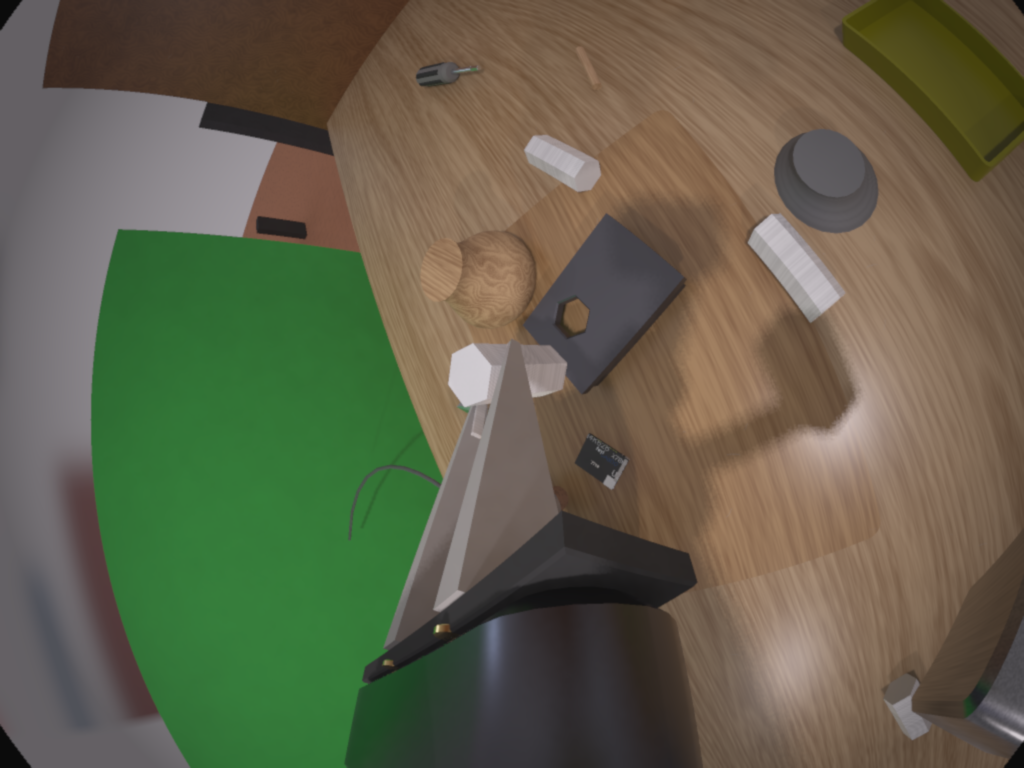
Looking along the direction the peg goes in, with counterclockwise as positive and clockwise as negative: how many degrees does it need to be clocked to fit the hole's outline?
-3°

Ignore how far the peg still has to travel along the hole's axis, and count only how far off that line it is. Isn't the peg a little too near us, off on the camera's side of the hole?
Yes

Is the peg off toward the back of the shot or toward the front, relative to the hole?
Toward the front

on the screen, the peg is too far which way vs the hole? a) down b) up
a
